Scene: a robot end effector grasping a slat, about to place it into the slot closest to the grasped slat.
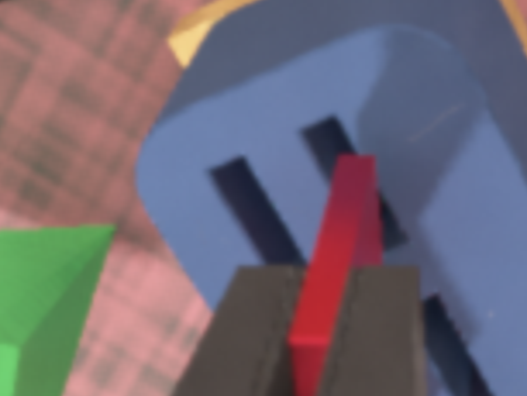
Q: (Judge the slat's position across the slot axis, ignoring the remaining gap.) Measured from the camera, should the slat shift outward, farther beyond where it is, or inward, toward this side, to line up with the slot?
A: Inward
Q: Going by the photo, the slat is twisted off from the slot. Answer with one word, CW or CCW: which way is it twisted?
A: CW
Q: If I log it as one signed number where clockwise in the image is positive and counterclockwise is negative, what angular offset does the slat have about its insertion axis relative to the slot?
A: 24°
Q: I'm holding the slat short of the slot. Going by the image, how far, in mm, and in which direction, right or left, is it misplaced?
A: 1.7 mm, right
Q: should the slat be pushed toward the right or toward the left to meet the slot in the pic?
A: toward the left
